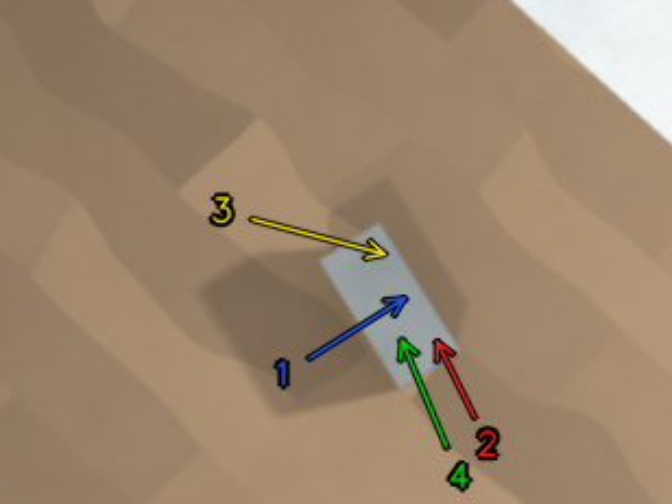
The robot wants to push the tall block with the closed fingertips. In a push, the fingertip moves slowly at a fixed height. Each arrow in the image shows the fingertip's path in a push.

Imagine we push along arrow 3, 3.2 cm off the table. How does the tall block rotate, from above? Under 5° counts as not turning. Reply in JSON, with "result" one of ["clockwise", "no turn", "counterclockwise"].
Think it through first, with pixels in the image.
The push goes from [251, 219] to [384, 254].
In the image, it goes mostly right.
The center of mass is at [391, 311].
The push's line passes above the center of mass.
Pushing right, above the center of mass, turns it clockwise.
Answer: {"result": "clockwise"}
